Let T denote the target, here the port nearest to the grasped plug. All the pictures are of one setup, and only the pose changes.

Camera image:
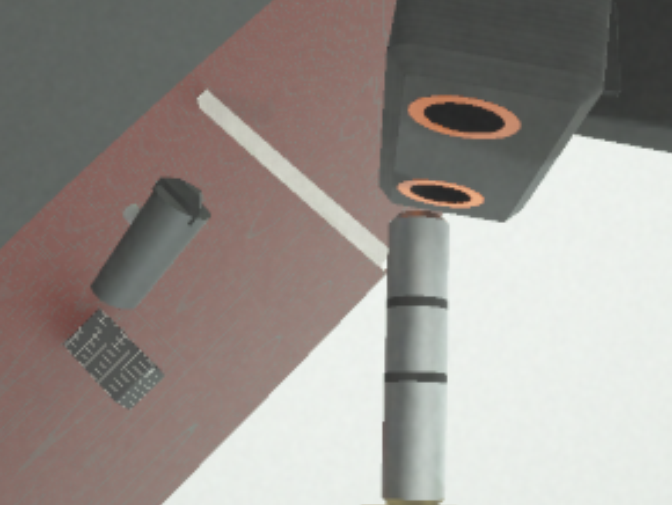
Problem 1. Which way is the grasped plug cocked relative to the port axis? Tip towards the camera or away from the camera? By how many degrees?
0.9 deg away

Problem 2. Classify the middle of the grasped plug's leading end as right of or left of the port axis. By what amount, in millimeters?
1.8 mm left

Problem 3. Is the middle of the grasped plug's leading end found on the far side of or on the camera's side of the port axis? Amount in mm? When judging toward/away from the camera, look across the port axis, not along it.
0.4 mm to the camera's side

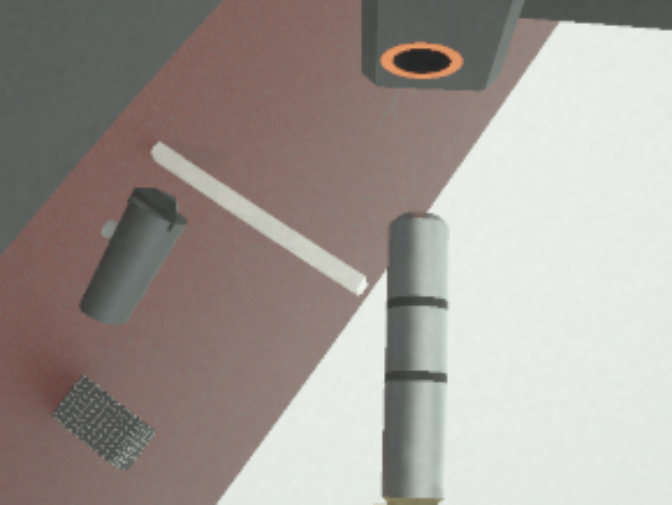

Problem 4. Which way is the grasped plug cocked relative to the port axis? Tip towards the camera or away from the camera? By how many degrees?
0.1 deg away

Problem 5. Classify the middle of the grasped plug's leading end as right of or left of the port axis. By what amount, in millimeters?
0.0 mm

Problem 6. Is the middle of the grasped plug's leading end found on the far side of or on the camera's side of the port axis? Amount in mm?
0.0 mm

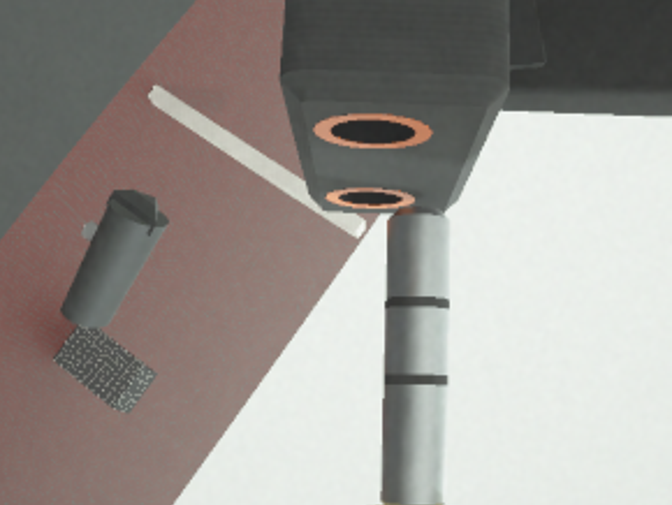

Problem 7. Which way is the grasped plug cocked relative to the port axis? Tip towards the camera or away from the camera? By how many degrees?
0.0 deg

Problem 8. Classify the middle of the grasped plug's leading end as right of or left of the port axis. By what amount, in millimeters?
5.0 mm right

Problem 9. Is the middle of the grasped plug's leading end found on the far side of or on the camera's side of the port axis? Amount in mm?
1.1 mm to the camera's side

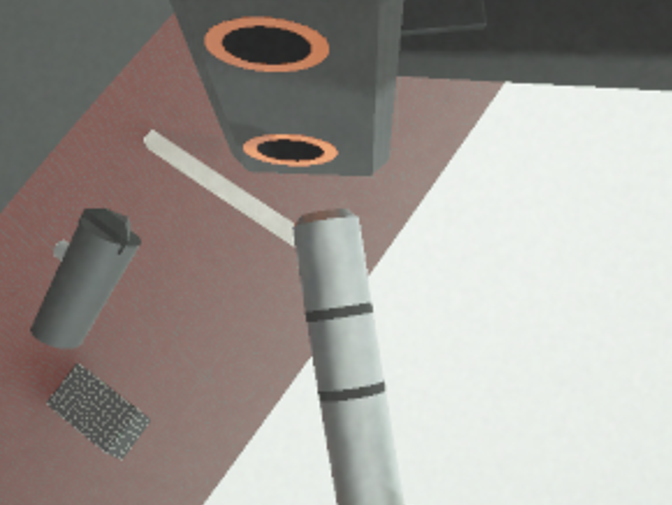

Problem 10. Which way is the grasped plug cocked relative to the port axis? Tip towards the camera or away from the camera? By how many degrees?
8.9 deg towards

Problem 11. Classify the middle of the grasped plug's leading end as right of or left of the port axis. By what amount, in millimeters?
3.6 mm right

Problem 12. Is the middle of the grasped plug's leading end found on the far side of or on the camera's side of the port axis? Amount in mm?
0.7 mm to the camera's side

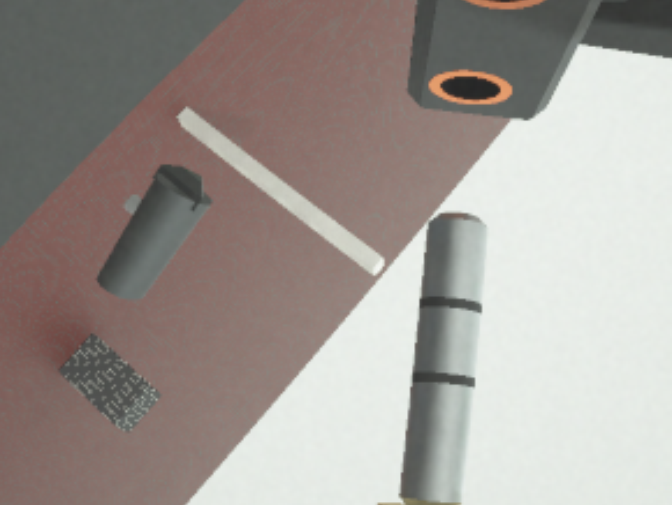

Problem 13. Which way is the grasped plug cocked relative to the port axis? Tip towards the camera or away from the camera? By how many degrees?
0.1 deg towards

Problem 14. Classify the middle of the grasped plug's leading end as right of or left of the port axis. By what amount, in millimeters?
0.1 mm left

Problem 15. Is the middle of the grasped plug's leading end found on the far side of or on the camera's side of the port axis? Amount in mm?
0.0 mm

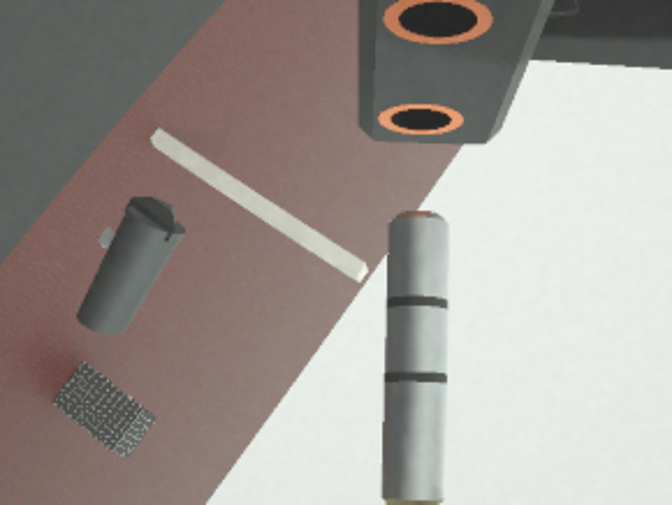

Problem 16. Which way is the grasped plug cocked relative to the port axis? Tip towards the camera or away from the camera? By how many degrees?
0.0 deg

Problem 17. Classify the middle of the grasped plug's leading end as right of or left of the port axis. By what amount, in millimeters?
0.0 mm

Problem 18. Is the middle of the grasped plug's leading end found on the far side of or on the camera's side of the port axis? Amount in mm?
0.0 mm

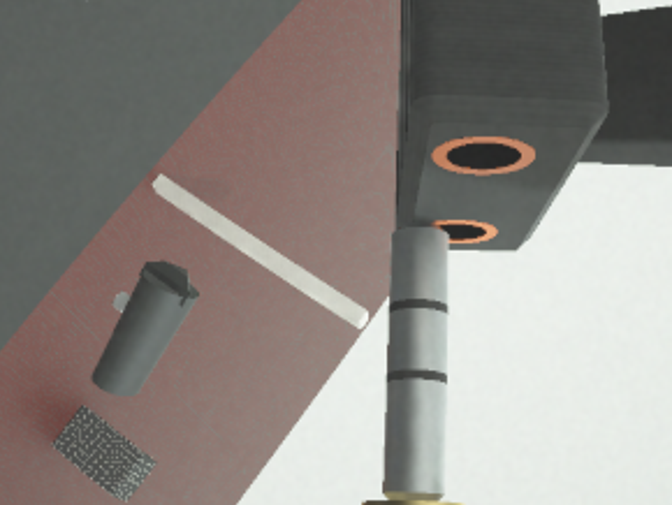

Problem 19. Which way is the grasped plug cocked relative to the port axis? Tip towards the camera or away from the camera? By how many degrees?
3.8 deg away

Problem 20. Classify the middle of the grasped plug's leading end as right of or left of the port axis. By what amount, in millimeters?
4.1 mm left

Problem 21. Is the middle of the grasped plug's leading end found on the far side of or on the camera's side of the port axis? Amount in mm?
2.1 mm to the camera's side

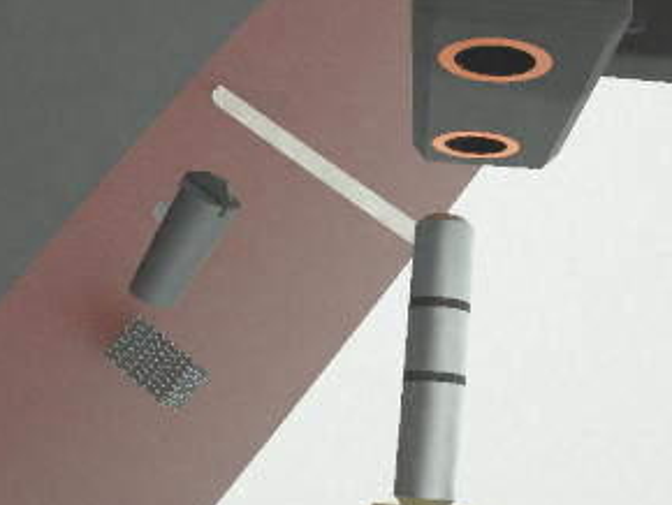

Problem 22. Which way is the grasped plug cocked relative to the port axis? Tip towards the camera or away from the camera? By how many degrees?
4.0 deg away

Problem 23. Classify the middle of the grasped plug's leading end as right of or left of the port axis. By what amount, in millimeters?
2.7 mm left

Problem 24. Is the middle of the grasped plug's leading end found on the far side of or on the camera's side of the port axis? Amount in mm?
2.7 mm to the far side
